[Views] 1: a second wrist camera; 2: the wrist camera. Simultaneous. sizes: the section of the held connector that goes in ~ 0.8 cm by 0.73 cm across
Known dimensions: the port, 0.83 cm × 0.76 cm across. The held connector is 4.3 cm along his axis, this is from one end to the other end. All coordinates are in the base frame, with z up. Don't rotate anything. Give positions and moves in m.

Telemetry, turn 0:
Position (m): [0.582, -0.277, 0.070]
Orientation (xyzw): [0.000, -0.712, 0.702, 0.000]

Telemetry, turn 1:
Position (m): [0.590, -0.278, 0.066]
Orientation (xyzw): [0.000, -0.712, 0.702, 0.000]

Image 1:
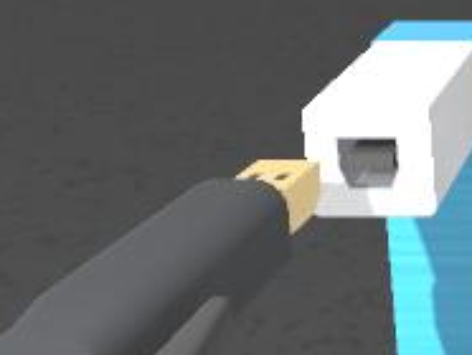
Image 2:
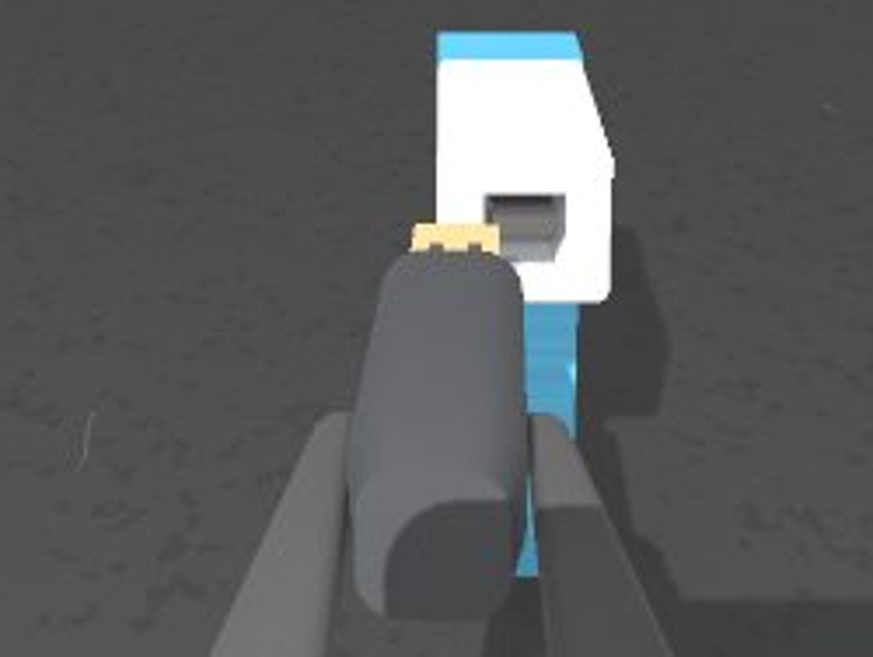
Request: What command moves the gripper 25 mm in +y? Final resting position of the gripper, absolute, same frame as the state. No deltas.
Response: [0.590, -0.253, 0.066]
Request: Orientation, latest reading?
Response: [0.000, -0.712, 0.702, 0.000]
